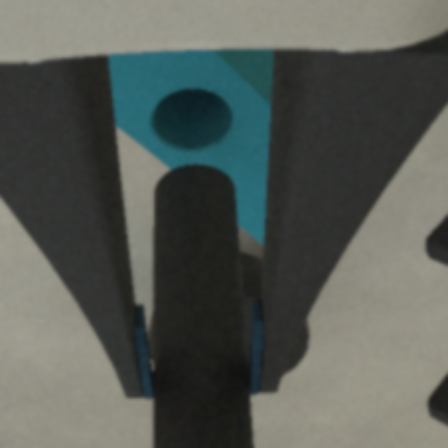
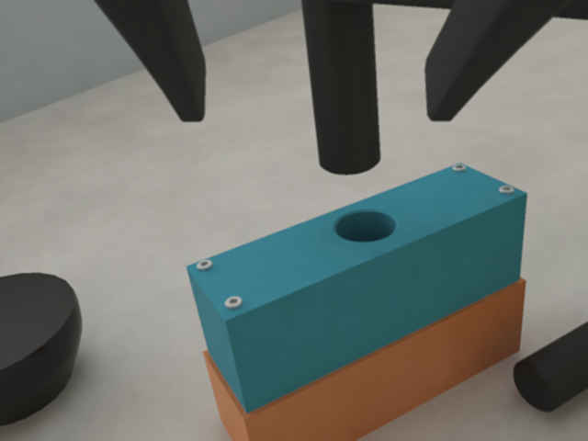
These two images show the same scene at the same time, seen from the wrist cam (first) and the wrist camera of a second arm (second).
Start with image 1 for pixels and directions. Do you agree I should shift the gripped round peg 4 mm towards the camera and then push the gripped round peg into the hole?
Yes. It's already straight, so go ahead.
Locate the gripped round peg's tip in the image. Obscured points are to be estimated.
[194, 190]
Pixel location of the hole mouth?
[192, 120]
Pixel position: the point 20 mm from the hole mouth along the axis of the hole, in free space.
[193, 165]
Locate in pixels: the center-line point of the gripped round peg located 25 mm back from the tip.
[196, 258]
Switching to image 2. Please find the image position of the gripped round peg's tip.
[350, 163]
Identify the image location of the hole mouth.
[365, 224]
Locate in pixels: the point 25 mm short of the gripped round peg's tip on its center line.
[344, 95]
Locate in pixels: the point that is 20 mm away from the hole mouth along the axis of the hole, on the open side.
[362, 177]
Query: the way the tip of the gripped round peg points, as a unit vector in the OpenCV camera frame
[0.12, 0.86, 0.50]
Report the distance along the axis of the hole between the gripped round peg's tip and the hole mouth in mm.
26 mm
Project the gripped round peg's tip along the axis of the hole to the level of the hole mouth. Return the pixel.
[355, 224]
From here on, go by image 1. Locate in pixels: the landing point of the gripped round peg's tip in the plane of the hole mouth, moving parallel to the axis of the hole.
[193, 131]
